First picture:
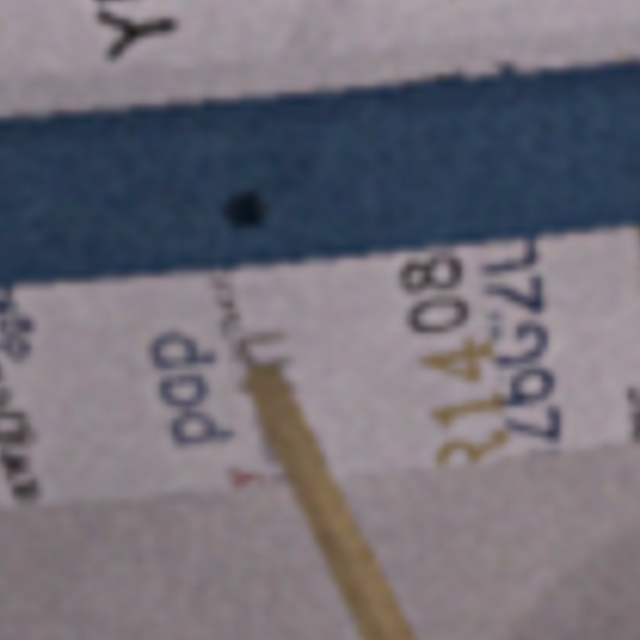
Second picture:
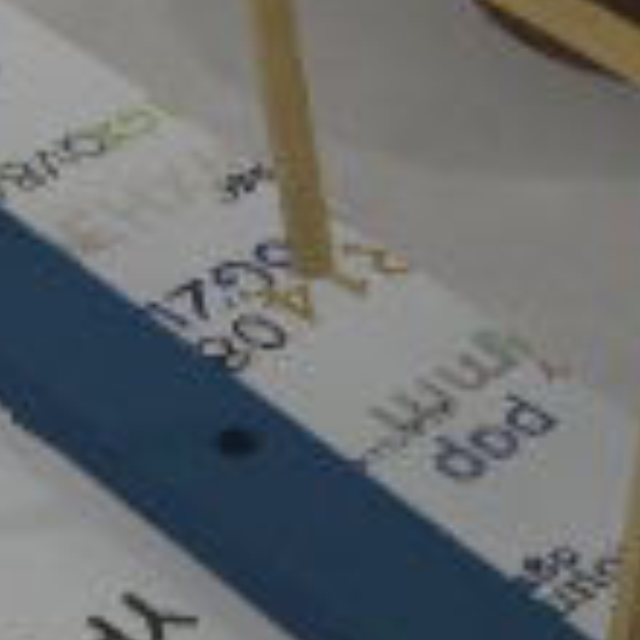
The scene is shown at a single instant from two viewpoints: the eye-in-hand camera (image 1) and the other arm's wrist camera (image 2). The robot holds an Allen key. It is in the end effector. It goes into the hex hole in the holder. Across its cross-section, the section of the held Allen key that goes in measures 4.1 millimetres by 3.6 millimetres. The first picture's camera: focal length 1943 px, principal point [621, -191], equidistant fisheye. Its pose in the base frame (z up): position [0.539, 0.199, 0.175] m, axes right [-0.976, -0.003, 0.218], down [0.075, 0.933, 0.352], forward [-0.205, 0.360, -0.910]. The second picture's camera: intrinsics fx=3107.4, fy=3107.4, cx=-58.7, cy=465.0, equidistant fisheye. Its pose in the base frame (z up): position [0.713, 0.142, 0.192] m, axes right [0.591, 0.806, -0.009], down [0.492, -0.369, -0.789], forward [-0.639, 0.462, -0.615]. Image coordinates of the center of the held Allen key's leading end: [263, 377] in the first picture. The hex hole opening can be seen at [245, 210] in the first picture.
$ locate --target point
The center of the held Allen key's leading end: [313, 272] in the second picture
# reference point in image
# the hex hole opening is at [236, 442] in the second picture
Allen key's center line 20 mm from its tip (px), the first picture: [316, 489]
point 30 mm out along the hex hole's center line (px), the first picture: [264, 396]
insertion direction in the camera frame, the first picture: [-0.22, -0.35, 0.91]
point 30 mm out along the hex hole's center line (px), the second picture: [252, 177]
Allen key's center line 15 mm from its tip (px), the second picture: [290, 133]
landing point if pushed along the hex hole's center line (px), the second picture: [303, 409]
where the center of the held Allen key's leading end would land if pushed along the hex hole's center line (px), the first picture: [253, 281]

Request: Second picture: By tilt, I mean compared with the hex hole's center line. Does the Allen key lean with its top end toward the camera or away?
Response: away

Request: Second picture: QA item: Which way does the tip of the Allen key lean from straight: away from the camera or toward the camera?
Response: The tip leans 3° toward the camera.

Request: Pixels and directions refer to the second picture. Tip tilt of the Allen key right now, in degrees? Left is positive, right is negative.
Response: -12°

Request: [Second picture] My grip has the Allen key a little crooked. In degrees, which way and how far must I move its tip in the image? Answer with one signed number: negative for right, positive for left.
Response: 12°

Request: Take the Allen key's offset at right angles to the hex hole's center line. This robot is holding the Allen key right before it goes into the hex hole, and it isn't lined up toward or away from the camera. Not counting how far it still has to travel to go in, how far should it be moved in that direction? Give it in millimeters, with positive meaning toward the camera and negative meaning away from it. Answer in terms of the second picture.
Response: +5.9 mm

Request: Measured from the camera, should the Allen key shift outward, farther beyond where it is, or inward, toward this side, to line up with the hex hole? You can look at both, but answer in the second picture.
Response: Inward

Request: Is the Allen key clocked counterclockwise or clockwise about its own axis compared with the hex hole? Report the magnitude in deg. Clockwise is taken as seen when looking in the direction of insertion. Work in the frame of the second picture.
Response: Hard to tell from this view: somewhere between 23 degrees clockwise and 14 degrees counterclockwise. I'd look again from closer, or from another side.
